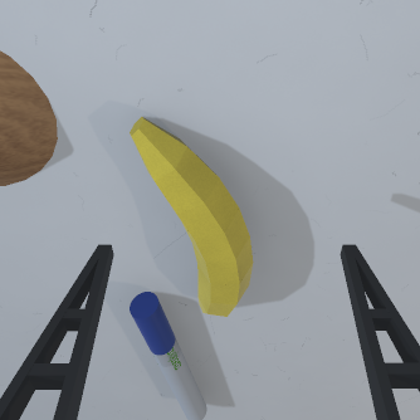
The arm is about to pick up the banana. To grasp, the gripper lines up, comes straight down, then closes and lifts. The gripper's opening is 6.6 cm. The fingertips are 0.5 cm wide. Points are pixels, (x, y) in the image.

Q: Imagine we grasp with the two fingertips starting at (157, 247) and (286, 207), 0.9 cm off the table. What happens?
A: It's held firmly, and lifts cleanly.
